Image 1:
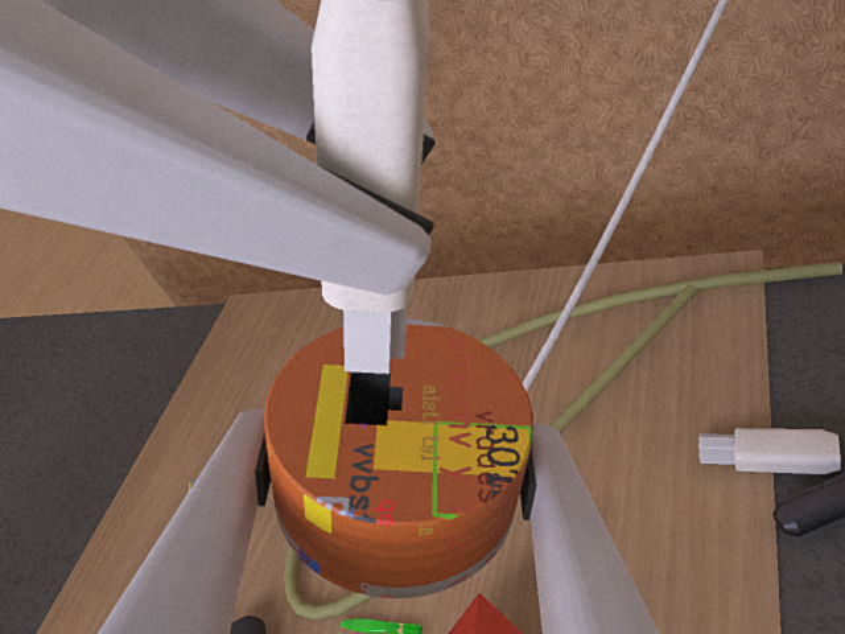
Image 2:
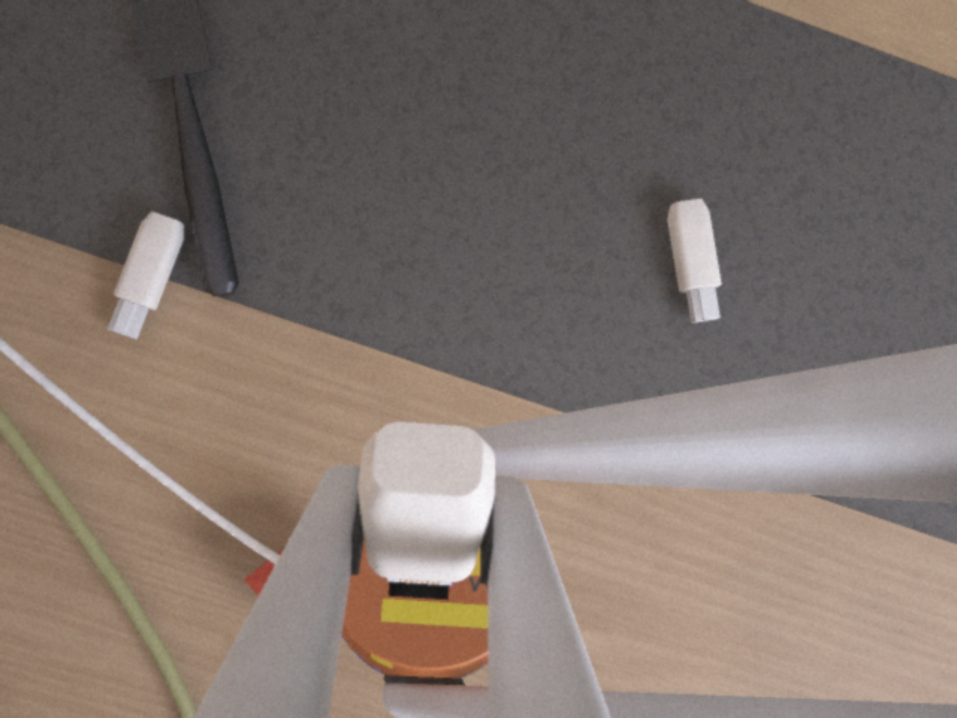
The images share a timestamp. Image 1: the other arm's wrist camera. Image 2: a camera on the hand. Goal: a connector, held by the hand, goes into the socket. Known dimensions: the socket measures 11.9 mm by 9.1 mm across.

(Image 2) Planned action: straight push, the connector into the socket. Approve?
Yes. It's lined up and straight, so push it straight in.
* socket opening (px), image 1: (368, 397)
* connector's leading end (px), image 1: (369, 346)
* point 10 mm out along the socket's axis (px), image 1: (369, 354)
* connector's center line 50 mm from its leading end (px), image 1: (373, 30)
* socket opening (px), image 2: (419, 580)
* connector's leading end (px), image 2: (420, 565)
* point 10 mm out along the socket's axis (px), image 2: (420, 568)
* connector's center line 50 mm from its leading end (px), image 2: (427, 474)
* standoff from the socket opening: 11.8 mm
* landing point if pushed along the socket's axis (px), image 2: (419, 580)
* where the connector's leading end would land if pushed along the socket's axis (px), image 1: (368, 397)

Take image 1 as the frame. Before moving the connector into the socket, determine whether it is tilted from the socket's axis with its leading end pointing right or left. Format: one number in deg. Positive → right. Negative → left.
0.1

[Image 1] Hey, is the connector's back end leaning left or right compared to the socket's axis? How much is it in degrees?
left, 0.1°
